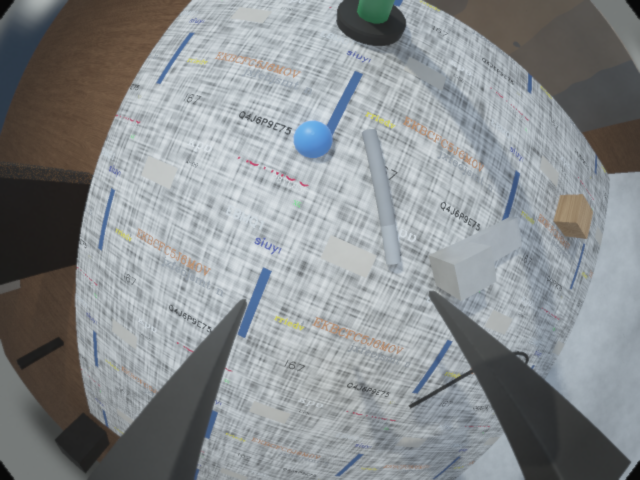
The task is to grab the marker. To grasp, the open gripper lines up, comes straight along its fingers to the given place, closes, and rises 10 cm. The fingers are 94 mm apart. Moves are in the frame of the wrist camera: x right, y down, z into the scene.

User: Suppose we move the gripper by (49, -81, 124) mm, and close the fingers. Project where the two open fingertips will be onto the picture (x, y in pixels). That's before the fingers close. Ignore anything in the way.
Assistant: (332, 190) and (419, 190)

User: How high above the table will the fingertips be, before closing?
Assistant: 6 mm

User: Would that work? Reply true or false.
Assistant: true
